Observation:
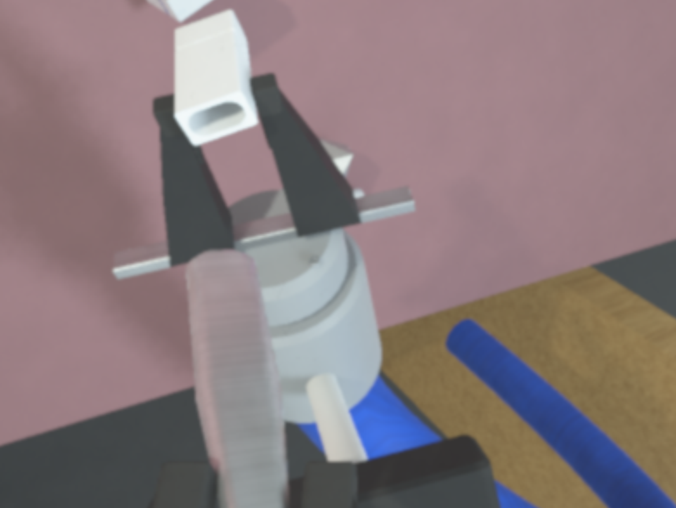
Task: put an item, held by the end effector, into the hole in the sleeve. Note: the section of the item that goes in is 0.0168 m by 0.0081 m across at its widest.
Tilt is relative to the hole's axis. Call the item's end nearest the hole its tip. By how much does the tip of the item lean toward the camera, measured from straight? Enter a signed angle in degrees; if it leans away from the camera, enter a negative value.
-10°

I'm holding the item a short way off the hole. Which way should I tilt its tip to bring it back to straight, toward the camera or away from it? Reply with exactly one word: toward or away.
toward

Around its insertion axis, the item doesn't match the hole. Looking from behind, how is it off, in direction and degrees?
Clockwise by 25°

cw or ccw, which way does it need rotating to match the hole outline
ccw

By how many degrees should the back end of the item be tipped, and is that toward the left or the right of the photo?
3°, toward the left.

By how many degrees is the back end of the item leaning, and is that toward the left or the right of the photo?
3°, toward the right.

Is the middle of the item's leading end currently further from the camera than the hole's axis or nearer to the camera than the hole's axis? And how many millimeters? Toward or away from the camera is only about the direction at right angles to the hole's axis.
Nearer, 3 mm

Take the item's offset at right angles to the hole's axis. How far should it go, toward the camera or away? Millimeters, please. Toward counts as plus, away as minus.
-3 mm

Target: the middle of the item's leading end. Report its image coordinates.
[220, 257]

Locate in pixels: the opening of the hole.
[216, 118]

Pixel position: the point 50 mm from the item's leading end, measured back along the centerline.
[243, 417]

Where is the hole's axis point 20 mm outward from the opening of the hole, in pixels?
[219, 160]

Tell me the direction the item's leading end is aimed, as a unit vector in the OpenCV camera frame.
[-0.28, -0.60, 0.75]

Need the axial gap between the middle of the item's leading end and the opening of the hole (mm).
61 mm

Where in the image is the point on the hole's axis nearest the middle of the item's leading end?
[226, 266]

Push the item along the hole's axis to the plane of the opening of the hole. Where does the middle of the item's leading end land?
[211, 110]

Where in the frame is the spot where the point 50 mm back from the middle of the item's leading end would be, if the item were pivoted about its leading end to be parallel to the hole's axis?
[231, 443]
